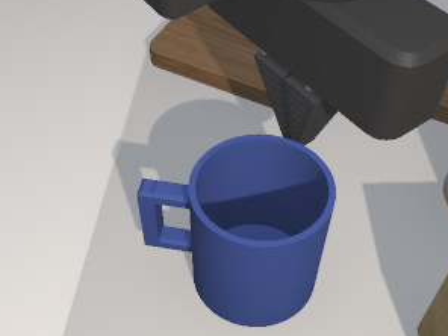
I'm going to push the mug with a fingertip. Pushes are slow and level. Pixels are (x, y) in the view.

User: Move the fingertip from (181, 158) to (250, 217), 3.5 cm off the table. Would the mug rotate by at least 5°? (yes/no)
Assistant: yes
